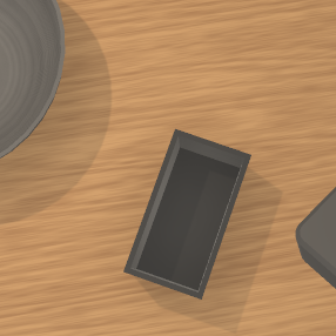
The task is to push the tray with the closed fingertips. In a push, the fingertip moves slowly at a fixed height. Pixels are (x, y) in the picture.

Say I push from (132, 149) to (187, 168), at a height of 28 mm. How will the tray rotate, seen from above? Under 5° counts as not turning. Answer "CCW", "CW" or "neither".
CW
